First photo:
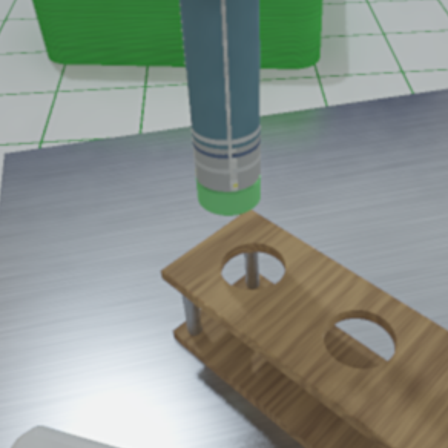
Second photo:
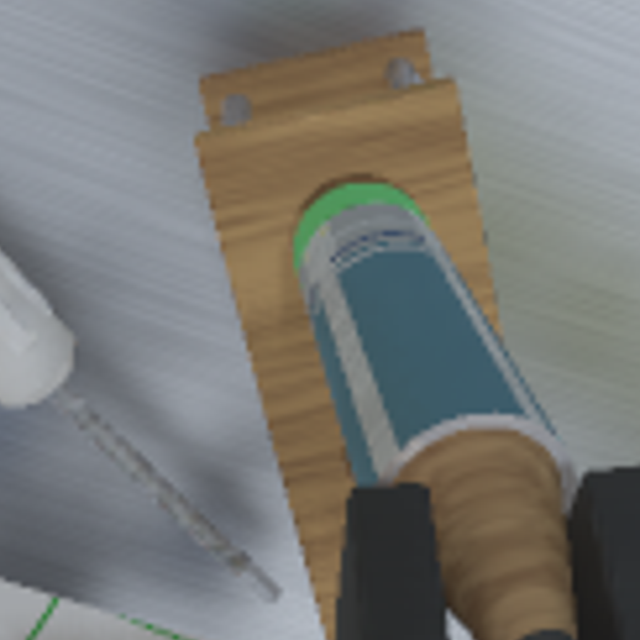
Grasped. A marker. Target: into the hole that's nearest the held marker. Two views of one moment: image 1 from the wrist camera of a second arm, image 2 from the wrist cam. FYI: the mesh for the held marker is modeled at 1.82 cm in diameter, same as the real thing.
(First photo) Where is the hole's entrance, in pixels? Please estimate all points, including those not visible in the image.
[253, 265]

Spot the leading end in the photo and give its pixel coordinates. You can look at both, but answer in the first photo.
[229, 198]

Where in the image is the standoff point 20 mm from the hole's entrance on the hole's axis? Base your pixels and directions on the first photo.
[250, 217]

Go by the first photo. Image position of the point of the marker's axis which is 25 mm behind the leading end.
[225, 121]

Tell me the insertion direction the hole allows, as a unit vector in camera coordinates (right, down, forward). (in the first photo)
[0.01, 0.72, 0.70]

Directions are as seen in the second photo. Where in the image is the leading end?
[361, 245]

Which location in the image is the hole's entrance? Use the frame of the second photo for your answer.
[357, 235]

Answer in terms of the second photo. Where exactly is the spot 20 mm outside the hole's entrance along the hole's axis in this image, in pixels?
[372, 293]

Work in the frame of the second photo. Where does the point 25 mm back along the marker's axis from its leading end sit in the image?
[395, 323]

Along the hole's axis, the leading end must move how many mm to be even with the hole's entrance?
22.1 mm

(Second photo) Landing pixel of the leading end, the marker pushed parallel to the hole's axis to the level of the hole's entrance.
[345, 185]

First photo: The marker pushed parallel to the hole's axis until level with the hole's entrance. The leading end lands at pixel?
[233, 253]

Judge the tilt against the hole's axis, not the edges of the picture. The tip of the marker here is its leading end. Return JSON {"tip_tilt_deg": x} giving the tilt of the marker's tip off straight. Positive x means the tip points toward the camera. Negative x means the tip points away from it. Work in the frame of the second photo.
{"tip_tilt_deg": -2}

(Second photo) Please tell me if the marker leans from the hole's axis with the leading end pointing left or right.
left

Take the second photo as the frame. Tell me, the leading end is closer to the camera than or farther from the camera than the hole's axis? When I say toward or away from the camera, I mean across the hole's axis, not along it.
closer

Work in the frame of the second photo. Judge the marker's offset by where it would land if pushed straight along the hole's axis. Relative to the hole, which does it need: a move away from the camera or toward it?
away

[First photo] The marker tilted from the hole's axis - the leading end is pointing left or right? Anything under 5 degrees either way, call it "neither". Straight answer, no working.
neither

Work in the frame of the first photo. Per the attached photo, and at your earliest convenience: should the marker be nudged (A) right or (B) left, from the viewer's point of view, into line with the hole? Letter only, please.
A

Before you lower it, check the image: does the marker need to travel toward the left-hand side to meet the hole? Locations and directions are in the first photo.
No

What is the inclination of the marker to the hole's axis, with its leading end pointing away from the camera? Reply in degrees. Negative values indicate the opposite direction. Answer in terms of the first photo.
-4

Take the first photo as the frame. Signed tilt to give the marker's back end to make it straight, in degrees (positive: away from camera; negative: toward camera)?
-4°
